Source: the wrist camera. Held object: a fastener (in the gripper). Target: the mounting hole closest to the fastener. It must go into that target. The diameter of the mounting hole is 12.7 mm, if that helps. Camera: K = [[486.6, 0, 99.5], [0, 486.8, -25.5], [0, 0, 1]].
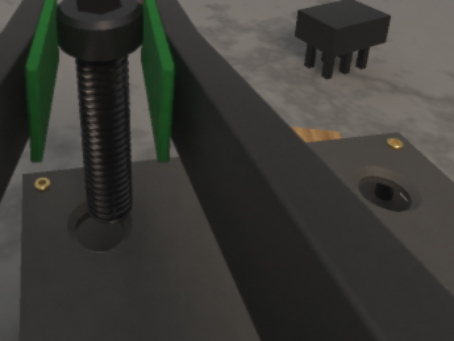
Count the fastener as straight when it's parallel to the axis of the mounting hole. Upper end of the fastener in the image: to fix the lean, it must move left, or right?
right

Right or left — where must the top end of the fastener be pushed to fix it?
It must be pushed to the right.

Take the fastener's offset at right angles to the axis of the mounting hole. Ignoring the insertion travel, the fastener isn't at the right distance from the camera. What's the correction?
Bring it closer to the camera.

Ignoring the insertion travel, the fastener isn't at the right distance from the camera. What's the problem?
It's too far from the camera.

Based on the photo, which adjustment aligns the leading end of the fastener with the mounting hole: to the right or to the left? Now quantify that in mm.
Left, 2.6 mm

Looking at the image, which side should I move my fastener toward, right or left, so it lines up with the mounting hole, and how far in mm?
Left, 2.6 mm

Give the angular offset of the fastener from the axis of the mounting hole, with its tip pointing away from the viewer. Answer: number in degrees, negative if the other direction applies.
2.3
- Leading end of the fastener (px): (109, 205)
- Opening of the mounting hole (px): (99, 223)
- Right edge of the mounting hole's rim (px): (125, 223)
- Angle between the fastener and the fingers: 86.1°
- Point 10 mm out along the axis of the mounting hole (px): (98, 192)
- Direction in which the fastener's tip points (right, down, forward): [0.05, 0.92, 0.38]
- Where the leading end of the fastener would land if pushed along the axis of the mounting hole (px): (109, 211)
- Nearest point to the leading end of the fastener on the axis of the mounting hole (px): (99, 217)
